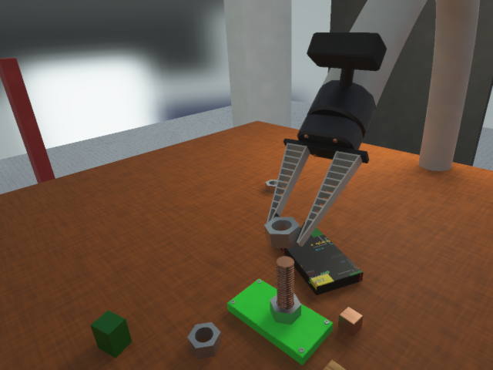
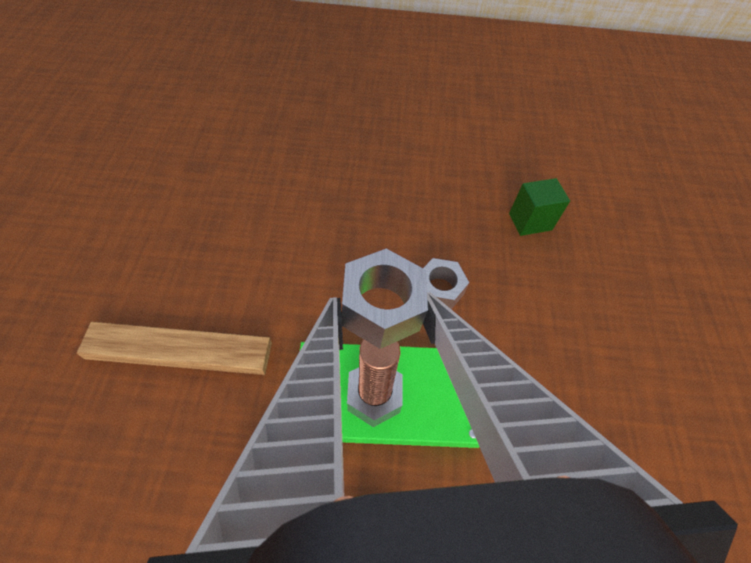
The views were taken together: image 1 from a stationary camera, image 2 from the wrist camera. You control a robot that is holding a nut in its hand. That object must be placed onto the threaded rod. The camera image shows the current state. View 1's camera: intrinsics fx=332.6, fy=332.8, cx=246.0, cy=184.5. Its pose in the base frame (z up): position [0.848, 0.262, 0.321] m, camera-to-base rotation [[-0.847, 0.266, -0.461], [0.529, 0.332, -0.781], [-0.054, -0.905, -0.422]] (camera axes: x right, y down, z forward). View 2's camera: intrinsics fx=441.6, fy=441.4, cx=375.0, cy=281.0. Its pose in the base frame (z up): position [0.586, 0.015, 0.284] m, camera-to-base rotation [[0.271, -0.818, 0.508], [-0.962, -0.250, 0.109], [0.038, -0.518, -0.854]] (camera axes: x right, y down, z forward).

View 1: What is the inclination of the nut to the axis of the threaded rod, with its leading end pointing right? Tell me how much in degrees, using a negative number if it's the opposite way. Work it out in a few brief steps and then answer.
Leading end at (283, 239)
10 mm back along its center line: (282, 231)
If it were straight, that would be at (283, 230)
The difference has a component of 0.8 px left
At about 0.98 px/mm, that's 0.8 / 0.98 = 0.8 mm
Its tail end leans asin(0.8 / 10) = 5° that way, so its leading end points right
So: 5

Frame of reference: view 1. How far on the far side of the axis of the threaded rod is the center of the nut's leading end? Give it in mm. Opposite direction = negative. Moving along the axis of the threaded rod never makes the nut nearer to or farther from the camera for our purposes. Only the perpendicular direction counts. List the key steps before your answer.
View 1: leading end at (283, 239), threaded rod at (285, 261)
View 2: leading end at (380, 308), threaded rod at (380, 349)
Let g be the gap along the axis, d the offset away from view 1's camera, and s the offset to the right in view 1
s ≈ -1.9 mm
In view 1 it looks 22.6 mm out along the axis: 0.79 g + 0.62 d = 22.6
In view 2 it looks 16.5 mm out along the axis: 0.39 g - 0.67 d - 0.63 s = 16.5
Solving: g = 31.9 mm, d = -4.2 mm
So: -4.2
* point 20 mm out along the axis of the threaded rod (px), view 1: (285, 246)
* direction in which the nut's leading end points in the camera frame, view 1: [0.13, 0.90, 0.42]
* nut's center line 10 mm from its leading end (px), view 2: (383, 296)
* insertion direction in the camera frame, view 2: [-0.04, 0.52, 0.85]
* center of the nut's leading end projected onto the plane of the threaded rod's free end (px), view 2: (377, 340)
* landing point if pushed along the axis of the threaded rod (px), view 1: (283, 263)
